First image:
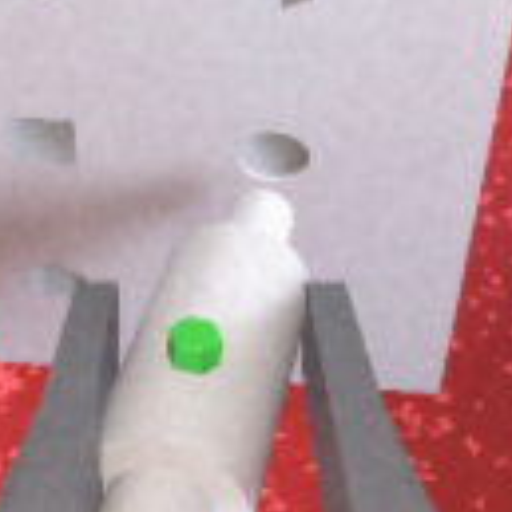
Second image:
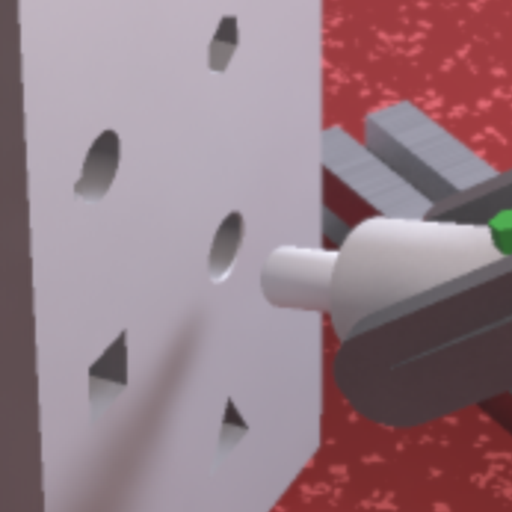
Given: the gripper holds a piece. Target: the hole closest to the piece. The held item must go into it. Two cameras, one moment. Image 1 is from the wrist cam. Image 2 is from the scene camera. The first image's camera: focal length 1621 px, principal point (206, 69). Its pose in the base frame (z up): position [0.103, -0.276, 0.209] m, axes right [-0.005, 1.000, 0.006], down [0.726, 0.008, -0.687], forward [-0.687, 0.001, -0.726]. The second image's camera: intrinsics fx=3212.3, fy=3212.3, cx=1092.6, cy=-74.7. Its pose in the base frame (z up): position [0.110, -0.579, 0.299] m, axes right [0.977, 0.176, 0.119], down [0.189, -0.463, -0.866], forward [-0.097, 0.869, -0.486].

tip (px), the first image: (262, 213)
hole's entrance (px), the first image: (272, 156)
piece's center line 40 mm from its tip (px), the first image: (184, 437)
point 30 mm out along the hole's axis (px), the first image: (257, 361)
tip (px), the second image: (279, 276)
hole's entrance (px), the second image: (226, 246)
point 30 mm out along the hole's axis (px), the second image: (448, 305)
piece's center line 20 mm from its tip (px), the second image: (410, 290)
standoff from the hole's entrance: 7.6 mm
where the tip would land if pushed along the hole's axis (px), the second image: (223, 262)
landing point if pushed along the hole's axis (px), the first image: (266, 166)

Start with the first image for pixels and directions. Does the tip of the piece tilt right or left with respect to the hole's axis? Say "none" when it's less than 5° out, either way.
right

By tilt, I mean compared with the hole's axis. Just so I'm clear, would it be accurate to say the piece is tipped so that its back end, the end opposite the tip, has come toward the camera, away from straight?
Yes

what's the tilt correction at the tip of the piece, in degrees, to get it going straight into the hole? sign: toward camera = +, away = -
+16°

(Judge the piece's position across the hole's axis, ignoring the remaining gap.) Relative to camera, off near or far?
Far

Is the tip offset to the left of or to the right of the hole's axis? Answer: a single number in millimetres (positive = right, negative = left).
-0.7
